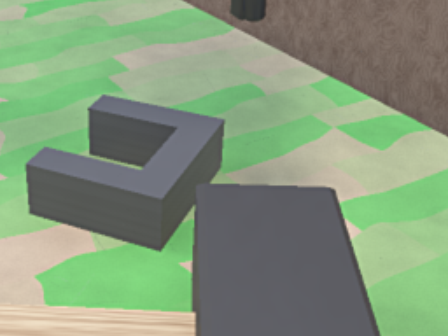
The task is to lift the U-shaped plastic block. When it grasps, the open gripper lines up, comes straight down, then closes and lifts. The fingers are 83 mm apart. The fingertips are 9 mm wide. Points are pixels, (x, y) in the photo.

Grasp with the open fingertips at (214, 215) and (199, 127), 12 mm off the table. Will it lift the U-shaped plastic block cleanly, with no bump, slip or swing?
No.
